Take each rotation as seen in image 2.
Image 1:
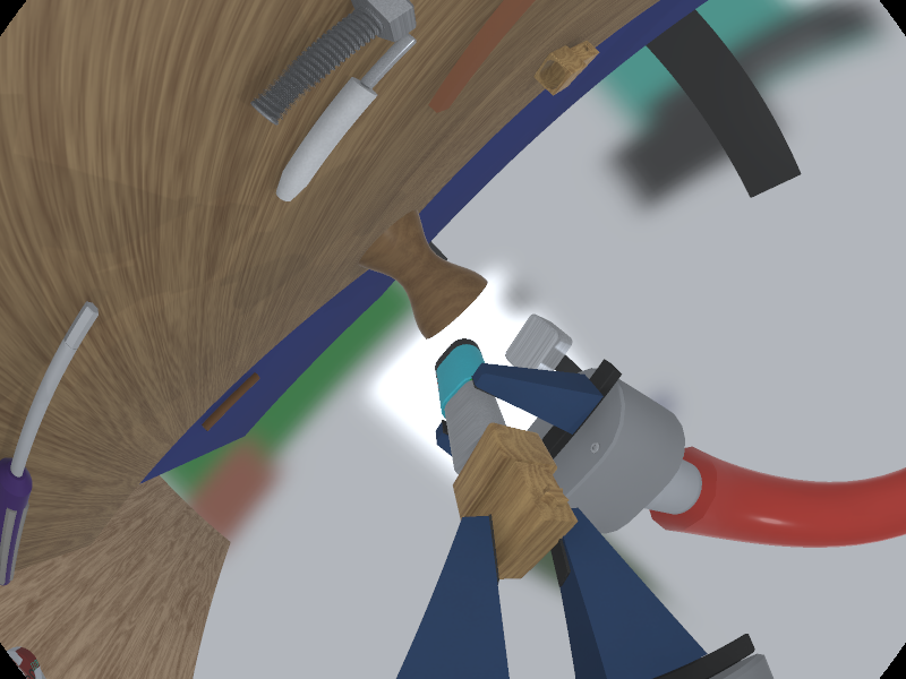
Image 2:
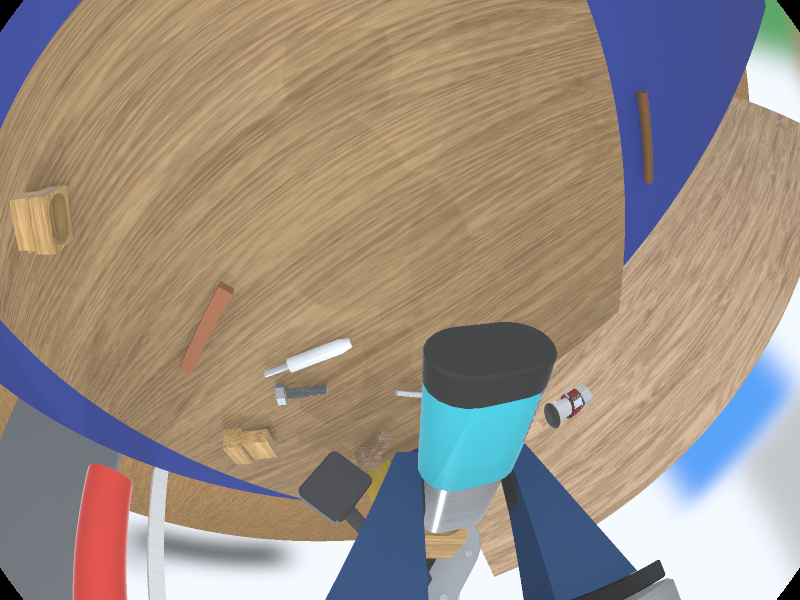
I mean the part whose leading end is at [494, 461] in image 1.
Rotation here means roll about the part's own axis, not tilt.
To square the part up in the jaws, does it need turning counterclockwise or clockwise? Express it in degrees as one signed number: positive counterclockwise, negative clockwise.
-23.9
